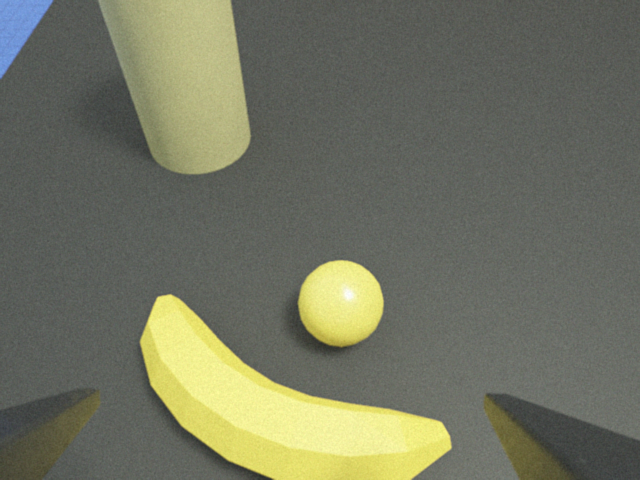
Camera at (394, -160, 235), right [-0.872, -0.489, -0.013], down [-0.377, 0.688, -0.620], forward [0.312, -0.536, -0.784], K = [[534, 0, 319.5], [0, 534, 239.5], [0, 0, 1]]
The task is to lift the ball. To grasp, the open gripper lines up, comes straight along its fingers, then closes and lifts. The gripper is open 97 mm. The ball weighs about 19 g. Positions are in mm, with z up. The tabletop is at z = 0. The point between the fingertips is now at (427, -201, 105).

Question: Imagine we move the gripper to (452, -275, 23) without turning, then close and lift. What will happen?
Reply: It's held firmly, and lifts cleanly.
